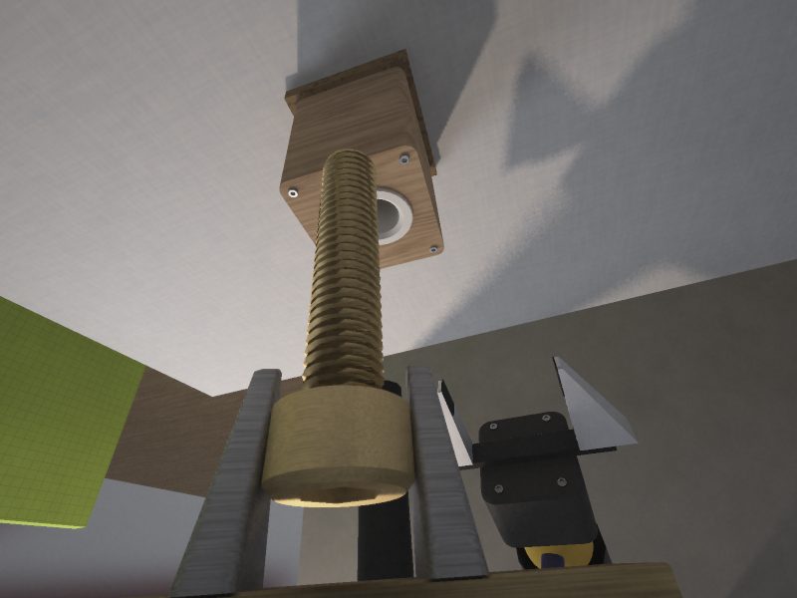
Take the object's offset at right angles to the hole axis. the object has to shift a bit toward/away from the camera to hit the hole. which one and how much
away, 30 mm
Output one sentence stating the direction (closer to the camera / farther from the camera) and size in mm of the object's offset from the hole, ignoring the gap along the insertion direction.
The object is 30 mm closer to the camera.
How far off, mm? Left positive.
11 mm
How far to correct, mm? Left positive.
-11 mm
